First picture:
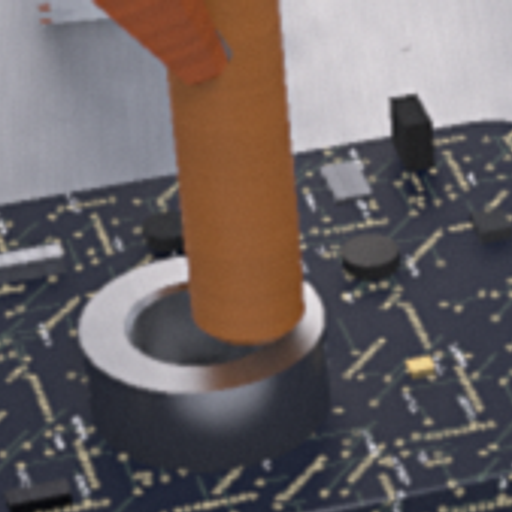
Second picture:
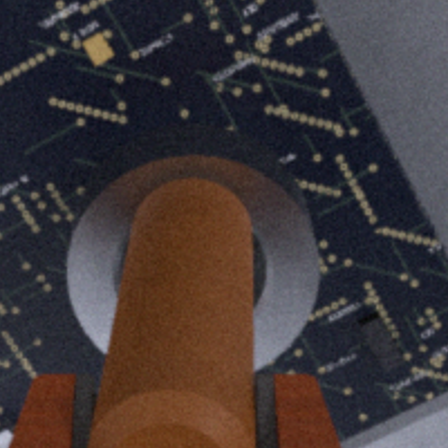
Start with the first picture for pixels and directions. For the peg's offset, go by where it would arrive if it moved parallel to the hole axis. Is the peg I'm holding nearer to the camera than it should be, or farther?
It's nearer than it should be.
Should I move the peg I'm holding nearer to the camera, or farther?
I should move it farther.
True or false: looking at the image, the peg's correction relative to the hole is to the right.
False
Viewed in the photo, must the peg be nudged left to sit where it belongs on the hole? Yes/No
Yes
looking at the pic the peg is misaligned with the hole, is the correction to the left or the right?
to the left
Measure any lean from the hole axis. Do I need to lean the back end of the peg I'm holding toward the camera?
Yes.
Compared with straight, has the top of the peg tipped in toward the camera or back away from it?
It has tipped 2.6 degrees back away from the camera.
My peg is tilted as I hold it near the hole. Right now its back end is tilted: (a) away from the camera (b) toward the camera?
a
